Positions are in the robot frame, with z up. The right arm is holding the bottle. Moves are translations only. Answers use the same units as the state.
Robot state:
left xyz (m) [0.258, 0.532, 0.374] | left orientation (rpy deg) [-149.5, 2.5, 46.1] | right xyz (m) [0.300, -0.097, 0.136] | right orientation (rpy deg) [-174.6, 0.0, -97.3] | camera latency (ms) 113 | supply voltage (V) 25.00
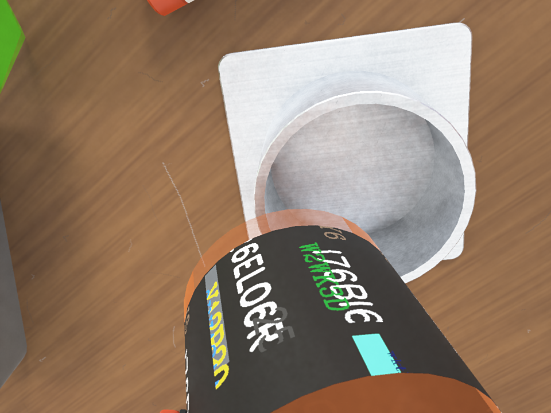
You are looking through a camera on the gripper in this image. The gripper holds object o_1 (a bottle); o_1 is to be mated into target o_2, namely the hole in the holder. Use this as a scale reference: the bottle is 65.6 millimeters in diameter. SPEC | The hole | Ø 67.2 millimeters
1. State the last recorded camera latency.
113 ms
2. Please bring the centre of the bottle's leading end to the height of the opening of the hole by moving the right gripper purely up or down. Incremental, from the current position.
[0.000, 0.000, -0.022]
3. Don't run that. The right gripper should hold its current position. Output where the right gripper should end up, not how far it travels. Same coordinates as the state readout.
[0.300, -0.097, 0.136]
